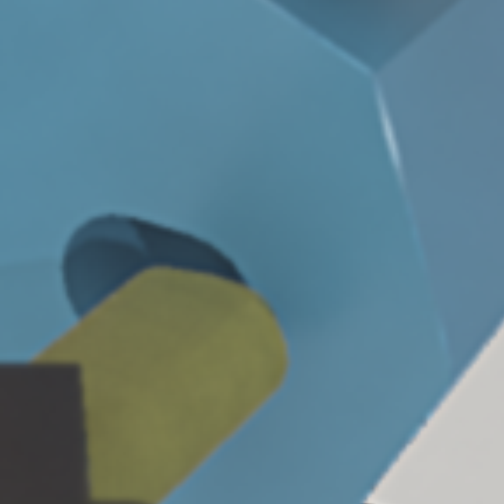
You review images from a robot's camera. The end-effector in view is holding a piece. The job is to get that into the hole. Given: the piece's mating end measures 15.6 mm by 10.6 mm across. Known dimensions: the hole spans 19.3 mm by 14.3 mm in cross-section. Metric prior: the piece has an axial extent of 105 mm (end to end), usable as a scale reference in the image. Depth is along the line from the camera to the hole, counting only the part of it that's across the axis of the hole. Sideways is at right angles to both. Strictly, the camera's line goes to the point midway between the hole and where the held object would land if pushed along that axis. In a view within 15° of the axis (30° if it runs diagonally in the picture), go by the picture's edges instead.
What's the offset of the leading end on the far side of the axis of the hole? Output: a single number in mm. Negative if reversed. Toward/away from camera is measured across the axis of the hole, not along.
-6.1
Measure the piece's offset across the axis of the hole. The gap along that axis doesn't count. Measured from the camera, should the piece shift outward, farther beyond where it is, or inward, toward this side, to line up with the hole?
Outward
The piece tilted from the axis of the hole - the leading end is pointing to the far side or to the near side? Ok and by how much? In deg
Near side, 2°
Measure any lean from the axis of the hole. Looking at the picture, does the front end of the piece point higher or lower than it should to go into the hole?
lower
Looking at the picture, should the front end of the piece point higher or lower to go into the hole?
higher
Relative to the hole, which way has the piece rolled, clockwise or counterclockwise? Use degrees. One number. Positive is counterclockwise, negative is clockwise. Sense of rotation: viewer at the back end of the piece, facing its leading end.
0
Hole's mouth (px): [157, 297]
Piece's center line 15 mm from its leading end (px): [132, 397]
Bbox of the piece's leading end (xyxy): [179, 274, 277, 353]
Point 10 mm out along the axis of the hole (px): [98, 350]
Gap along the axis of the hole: 2.0 mm
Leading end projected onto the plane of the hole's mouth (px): [238, 303]
